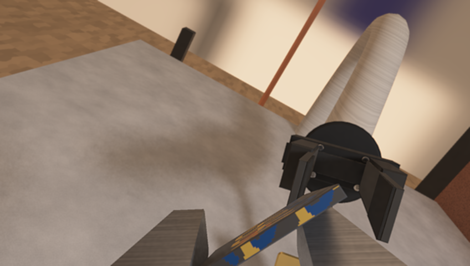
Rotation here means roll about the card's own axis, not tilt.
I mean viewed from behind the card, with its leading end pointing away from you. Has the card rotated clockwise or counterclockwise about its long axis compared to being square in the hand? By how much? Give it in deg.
29 deg counterclockwise

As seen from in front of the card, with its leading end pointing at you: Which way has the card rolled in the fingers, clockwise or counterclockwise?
clockwise
